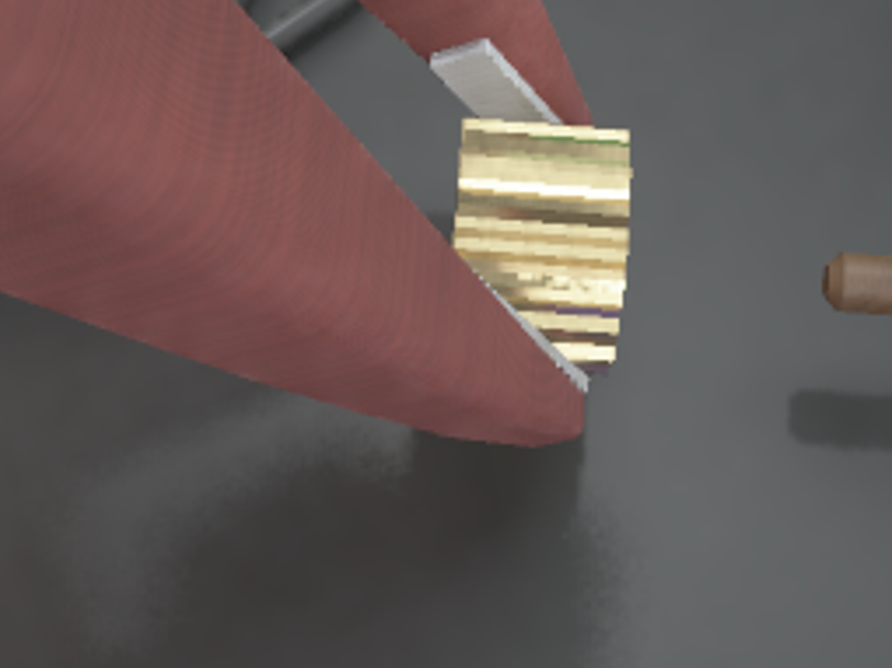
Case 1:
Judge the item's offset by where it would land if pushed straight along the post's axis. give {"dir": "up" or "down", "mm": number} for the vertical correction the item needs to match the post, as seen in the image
{"dir": "down", "mm": 1.3}

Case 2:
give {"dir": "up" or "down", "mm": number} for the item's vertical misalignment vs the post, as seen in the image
{"dir": "up", "mm": 1.3}
